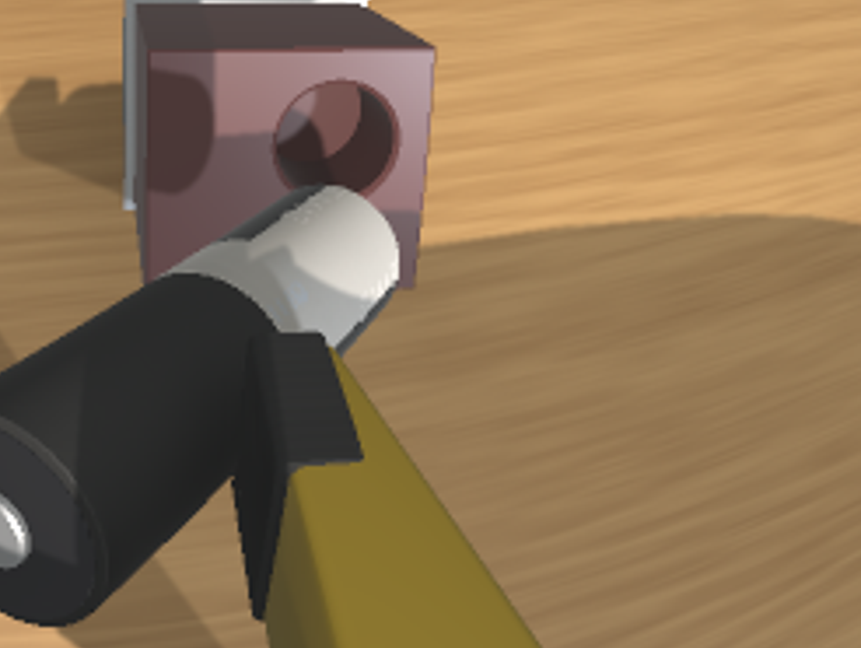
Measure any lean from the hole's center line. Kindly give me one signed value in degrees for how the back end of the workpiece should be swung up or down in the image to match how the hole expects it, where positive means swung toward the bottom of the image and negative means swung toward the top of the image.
+2°
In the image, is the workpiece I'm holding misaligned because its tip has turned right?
Yes
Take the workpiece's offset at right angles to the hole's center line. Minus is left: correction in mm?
10 mm
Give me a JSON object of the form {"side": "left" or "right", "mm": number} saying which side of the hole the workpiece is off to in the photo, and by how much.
{"side": "left", "mm": 10}
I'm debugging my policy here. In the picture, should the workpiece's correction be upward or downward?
Upward
